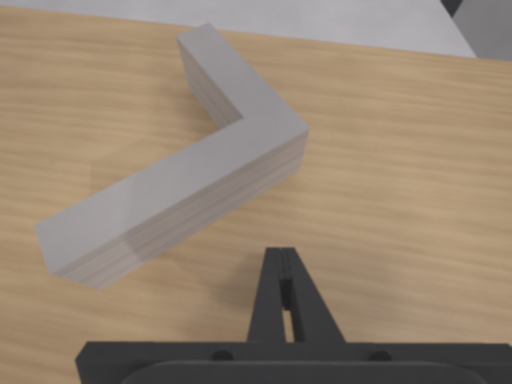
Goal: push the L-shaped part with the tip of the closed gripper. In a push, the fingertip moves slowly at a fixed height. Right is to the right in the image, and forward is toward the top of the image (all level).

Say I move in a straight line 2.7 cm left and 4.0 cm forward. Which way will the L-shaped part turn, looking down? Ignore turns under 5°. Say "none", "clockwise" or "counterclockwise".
none
